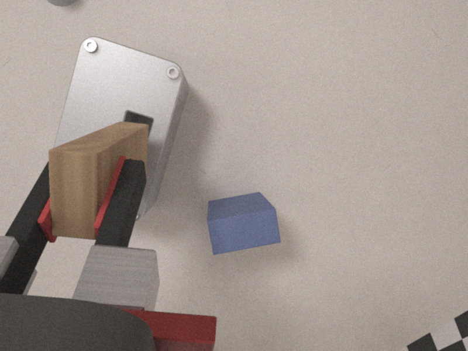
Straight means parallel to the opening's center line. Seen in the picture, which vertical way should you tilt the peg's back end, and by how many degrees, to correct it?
Up, 10°
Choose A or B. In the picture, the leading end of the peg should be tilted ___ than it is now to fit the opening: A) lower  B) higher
A
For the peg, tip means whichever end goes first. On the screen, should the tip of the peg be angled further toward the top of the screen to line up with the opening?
No
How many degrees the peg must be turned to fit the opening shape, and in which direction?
11° clockwise
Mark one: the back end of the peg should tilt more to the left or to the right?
right
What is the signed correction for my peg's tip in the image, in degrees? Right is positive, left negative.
-3°
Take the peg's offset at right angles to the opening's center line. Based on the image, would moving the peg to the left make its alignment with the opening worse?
No
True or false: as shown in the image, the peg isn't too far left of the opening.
True
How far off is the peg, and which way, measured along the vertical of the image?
4.7 mm toward the bottom
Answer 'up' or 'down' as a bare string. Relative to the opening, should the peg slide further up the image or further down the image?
up
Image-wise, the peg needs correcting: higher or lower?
Higher
